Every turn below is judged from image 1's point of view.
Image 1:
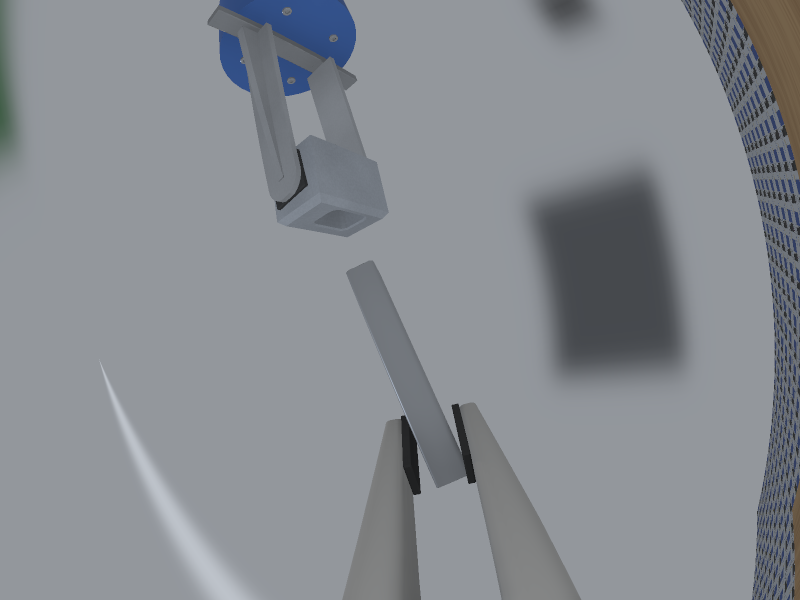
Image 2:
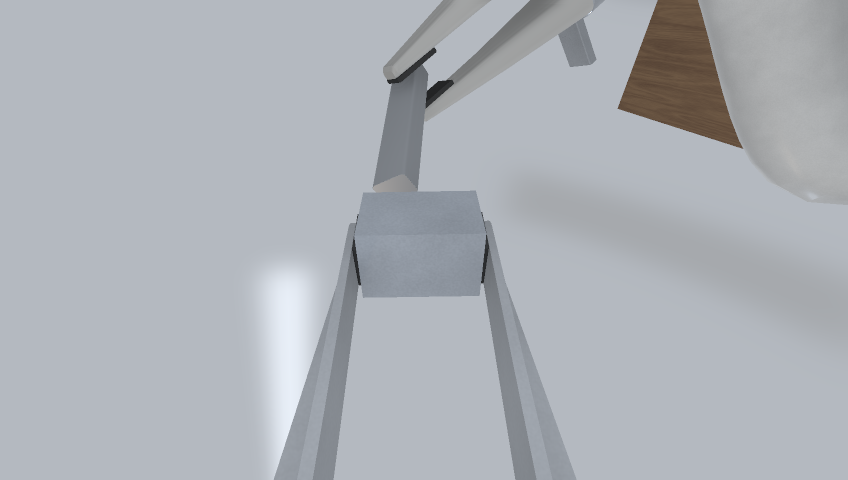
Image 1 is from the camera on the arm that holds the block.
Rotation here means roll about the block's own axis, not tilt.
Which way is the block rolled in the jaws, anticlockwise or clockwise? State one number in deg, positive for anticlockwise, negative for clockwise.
1
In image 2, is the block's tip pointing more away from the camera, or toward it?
toward
